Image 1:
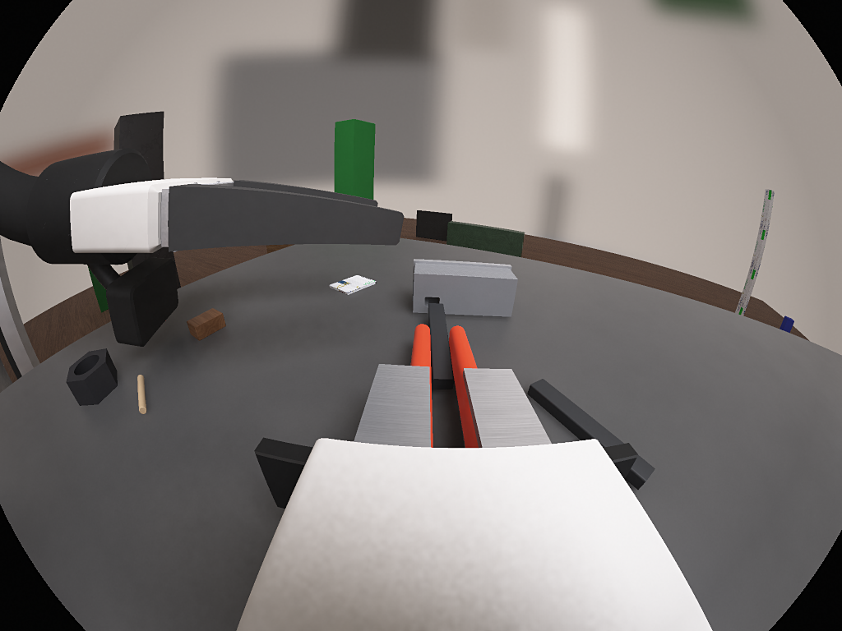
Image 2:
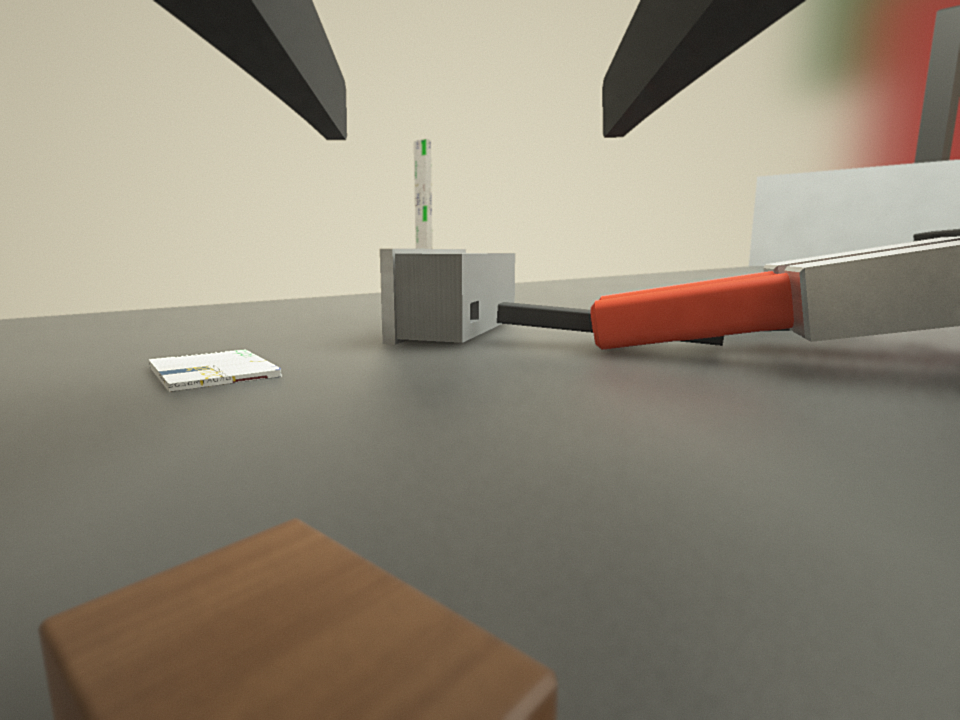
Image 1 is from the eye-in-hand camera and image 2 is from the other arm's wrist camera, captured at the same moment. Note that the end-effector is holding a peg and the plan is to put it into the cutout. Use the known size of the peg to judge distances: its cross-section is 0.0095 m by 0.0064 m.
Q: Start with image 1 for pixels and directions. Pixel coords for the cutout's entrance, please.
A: (432, 301)

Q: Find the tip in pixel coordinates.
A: (435, 307)

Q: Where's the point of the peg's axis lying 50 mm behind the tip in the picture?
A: (440, 358)

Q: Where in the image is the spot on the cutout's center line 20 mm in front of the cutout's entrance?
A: (432, 316)

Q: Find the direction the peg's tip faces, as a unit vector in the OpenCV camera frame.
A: [-0.02, -0.49, 0.87]

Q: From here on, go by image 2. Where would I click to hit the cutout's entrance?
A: (474, 311)

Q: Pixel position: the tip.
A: (500, 312)

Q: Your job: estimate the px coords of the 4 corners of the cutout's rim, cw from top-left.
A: (469, 302), (479, 300), (479, 319), (470, 323)

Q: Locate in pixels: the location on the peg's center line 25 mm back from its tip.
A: (576, 319)

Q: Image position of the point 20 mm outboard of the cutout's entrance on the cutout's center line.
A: (533, 313)

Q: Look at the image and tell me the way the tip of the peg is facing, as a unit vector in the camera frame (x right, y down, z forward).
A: [-0.96, -0.11, 0.27]

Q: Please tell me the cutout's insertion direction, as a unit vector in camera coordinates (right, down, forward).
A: [-0.95, -0.06, 0.31]

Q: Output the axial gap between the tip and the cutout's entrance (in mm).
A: 8.3 mm

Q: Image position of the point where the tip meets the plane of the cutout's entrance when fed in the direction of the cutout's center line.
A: (476, 311)

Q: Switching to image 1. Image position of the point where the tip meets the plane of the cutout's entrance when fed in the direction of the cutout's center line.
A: (435, 302)

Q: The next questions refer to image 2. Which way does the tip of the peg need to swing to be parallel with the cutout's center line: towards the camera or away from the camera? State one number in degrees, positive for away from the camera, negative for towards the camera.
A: 2

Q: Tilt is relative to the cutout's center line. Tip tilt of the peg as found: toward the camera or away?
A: As found, the tip is tilted 2° toward the camera.

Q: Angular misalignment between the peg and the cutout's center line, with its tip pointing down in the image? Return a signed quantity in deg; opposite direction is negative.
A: -3

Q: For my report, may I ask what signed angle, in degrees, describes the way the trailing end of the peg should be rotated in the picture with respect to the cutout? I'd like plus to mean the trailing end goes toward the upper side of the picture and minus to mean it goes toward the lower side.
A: +3°
